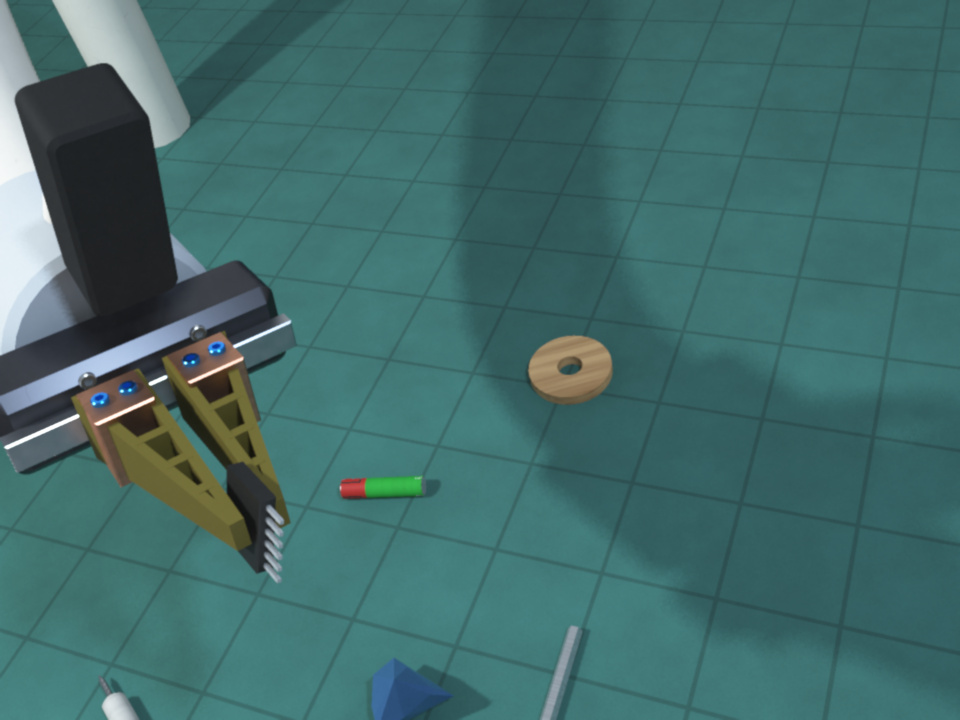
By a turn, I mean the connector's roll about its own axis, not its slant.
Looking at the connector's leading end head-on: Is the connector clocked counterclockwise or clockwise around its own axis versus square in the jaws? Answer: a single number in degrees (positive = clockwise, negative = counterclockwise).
16.6
